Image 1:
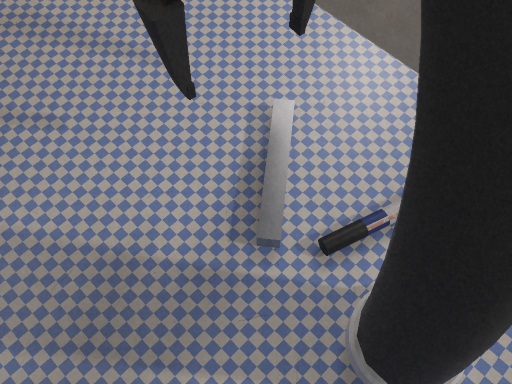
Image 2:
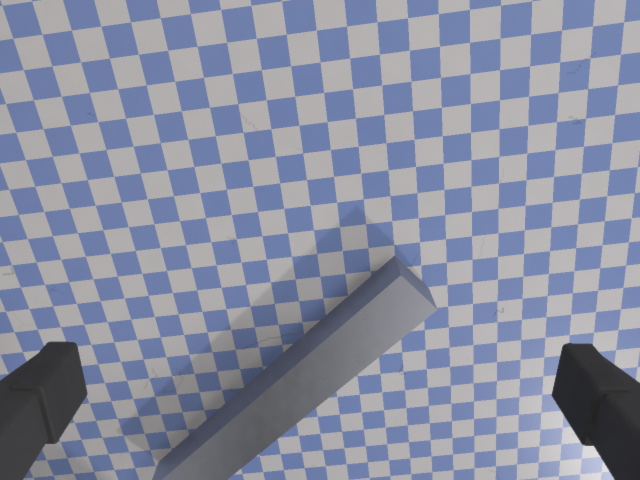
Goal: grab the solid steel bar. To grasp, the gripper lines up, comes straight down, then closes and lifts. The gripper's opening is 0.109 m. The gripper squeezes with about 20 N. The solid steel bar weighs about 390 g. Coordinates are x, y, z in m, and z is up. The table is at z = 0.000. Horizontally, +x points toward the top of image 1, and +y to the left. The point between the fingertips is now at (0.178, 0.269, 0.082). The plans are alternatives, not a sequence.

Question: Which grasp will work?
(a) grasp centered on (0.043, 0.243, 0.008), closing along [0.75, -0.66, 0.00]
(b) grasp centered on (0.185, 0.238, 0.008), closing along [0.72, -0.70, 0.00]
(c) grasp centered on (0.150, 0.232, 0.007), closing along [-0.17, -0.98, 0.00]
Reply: (c)

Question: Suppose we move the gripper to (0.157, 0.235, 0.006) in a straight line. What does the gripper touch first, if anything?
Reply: Nothing

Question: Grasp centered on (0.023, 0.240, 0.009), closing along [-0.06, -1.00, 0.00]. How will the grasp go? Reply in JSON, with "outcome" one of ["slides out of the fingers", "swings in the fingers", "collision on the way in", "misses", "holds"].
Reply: {"outcome": "misses"}

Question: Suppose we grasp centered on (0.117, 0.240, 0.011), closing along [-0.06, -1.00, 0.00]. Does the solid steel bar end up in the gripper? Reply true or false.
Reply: true

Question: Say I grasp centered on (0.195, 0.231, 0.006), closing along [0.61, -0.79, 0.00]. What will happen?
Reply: A finger catches its edge, and pushes it aside.

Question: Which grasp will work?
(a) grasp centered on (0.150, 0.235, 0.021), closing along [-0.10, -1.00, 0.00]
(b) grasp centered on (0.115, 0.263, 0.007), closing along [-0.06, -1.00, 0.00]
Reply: (b)

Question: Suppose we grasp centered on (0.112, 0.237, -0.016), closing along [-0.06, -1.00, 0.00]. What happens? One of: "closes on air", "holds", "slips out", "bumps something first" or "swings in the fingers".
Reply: bumps something first

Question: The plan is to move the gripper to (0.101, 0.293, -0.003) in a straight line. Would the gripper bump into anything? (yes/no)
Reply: yes

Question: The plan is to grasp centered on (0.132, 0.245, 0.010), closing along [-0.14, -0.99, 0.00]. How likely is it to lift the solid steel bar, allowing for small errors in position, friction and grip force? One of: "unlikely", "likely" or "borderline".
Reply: likely

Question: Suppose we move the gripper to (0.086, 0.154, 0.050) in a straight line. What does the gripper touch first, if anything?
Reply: Nothing
